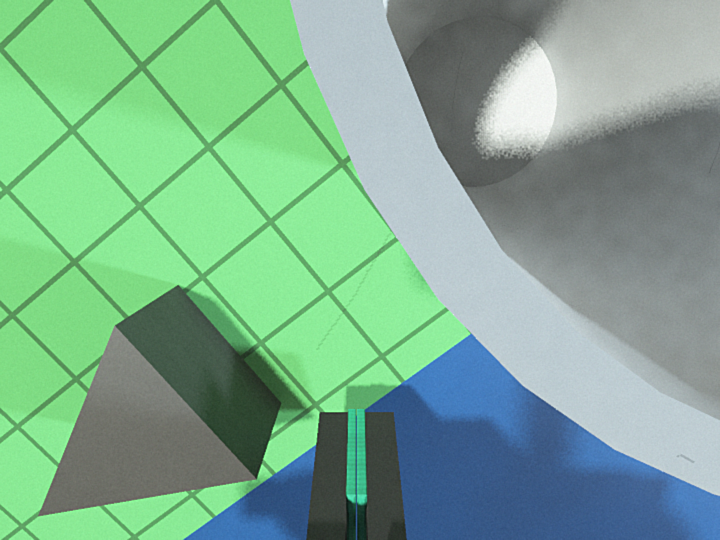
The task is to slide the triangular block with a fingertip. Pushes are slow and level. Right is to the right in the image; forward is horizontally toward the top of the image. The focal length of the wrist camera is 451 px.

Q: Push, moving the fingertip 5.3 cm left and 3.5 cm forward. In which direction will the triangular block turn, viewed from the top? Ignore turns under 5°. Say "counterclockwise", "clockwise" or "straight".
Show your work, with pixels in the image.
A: The push goes from (356, 432) to (136, 303).
In the image, it goes mostly left.
The center of mass is at (168, 404).
The push's line passes above the center of mass.
Pushing left, above the center of mass, turns it counterclockwise.
Answer: counterclockwise

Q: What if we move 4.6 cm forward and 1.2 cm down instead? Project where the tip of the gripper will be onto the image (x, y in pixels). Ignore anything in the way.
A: (356, 249)

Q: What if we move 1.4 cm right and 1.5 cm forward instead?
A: (410, 379)

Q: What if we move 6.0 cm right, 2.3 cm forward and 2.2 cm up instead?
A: (655, 389)

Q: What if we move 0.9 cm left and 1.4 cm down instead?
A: (326, 405)

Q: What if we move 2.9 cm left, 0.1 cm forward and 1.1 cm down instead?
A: (253, 406)

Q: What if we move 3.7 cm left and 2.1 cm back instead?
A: (219, 504)
